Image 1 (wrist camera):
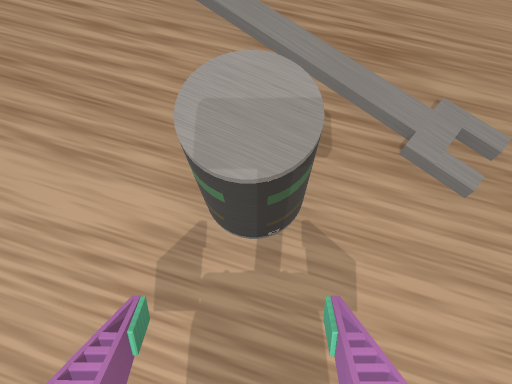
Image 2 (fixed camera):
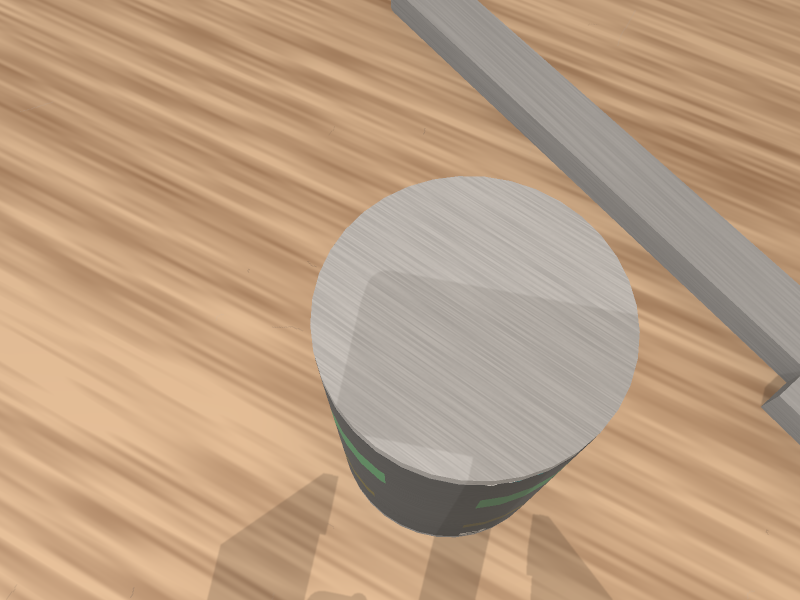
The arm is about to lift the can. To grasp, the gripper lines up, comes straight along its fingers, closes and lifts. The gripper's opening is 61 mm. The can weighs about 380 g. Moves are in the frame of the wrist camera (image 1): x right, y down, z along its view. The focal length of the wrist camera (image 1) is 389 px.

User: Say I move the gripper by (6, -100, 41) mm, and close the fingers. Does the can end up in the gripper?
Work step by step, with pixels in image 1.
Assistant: Open fingertips: (187, 58) and (322, 56)
Their height above the table: 132 mm
Way in: clear.
Between the pads: nothing. They close 23 mm to the side of it.
Answer: No.

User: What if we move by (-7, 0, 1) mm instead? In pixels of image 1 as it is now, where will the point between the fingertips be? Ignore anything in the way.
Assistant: (215, 306)

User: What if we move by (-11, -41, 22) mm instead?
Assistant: (211, 188)

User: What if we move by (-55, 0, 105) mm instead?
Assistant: (155, 256)
